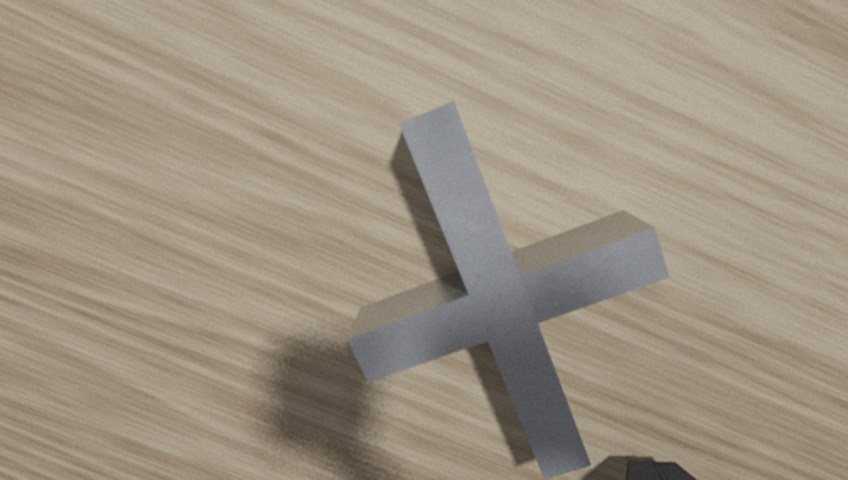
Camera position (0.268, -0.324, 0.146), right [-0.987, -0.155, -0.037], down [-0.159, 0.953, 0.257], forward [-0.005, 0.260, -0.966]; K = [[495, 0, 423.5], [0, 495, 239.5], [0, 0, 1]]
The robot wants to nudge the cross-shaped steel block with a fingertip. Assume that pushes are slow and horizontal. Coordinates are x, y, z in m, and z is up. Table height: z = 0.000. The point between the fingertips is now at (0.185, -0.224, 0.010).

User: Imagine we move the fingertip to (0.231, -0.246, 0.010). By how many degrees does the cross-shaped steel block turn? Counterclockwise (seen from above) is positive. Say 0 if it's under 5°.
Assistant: -25
